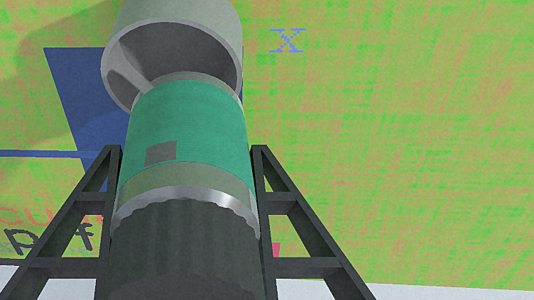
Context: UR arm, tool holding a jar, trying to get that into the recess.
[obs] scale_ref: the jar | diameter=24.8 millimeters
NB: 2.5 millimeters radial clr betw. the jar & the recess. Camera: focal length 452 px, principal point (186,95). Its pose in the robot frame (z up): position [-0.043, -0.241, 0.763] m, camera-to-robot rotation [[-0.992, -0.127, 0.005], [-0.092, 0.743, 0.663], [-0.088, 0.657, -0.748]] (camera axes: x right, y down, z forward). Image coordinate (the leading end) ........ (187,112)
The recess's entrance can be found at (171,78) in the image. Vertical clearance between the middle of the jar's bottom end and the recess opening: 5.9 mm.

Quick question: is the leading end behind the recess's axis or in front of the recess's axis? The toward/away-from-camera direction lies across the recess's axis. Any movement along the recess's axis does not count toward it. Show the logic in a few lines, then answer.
Leading end at (187,112), recess at (171,78)
Gap along the axis ≈ 5.9 mm
Pushed straight in, it lands at (189,95)
Its miss has a component of 13.9 px away from the viewer
Scale that way ≈ 3.29 px/mm
Offset = 13.9 / 3.29 = 4.2 mm
Answer: Behind
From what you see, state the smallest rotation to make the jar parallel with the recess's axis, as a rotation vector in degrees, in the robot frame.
[-5, 4, 0]
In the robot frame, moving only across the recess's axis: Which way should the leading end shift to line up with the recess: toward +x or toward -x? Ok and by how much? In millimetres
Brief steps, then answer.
Move to the right ≈ -4.8 mm, along [-1.00, 0.03, 0.00]
Move away from the viewer ≈ -4.2 mm, along [0.03, 1.00, 0.00]
x: -4.8 × -1.0 + -4.2 × 0.03 = 4.7 mm
Answer: 4.7 mm +x
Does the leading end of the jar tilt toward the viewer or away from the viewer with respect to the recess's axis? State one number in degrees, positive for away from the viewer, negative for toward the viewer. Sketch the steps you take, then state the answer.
If it were straight, the jar would be seen about 44° from end-on
It's seen about 39° from end-on
Its tail end leans 44 - 39 = 5° toward the viewer, so its leading end points away from the viewer
Answer: +5
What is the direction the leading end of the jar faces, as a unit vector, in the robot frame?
[0.07, 0.09, -0.99]
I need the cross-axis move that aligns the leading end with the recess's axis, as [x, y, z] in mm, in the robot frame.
[4.7, -4.4, 0.0]
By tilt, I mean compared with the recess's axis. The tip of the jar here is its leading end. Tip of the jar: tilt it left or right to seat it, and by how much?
Right by 4°
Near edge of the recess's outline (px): (178,23)
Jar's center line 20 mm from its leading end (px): (186,178)
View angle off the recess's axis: 40°
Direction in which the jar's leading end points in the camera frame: [0.01, -0.59, 0.80]
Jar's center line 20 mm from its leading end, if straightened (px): (178,184)
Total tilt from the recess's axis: 6°
